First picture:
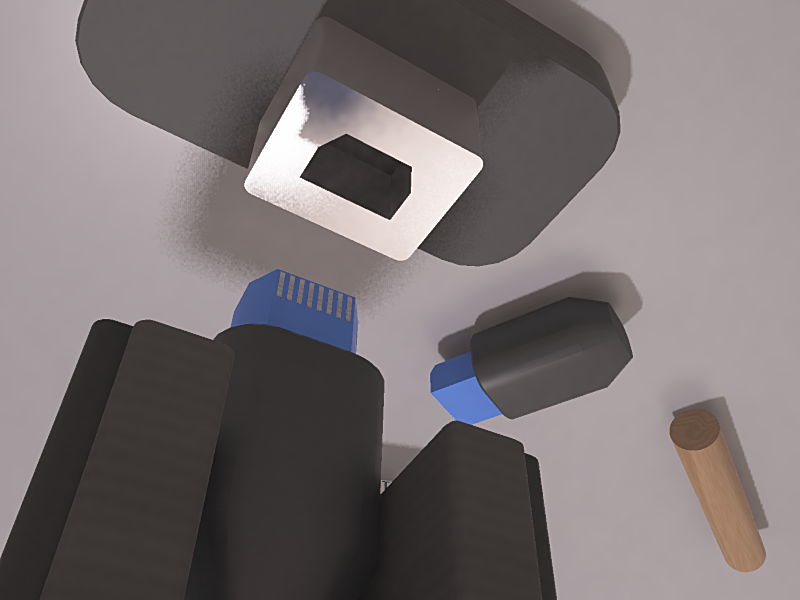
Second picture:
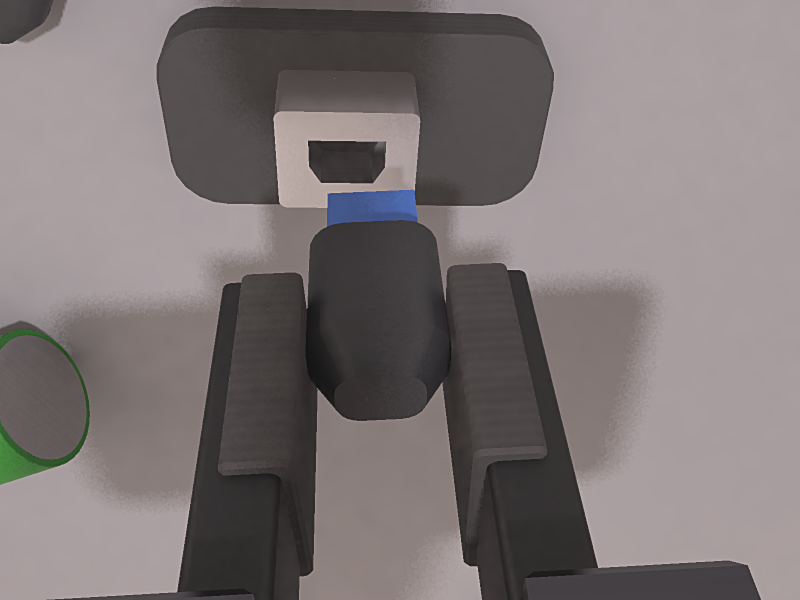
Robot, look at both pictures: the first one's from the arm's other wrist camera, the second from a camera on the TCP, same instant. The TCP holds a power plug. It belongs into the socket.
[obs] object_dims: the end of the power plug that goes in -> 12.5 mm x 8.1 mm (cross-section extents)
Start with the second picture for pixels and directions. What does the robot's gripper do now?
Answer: Turn the power plug 4° clockwise, as seen from its rear end. Shift the power plug 3.7 mm left and 5.0 mm farther from the camera. Then push it straight in.
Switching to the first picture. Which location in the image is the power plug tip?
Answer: (302, 305)
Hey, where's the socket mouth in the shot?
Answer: (362, 175)
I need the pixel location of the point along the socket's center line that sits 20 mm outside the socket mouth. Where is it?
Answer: (353, 288)
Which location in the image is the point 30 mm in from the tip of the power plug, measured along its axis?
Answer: (264, 571)
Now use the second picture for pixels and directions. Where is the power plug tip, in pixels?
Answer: (371, 212)
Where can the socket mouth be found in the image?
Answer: (347, 162)
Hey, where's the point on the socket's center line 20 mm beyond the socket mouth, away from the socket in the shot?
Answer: (348, 238)
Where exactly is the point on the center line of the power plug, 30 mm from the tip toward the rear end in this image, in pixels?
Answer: (379, 365)
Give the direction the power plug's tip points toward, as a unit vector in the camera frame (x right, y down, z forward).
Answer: [-0.06, -0.70, 0.72]
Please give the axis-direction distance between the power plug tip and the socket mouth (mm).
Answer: 20.1 mm
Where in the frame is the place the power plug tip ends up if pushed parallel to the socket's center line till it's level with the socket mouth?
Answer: (368, 137)
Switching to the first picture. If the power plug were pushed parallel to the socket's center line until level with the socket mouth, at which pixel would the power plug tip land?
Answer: (318, 192)
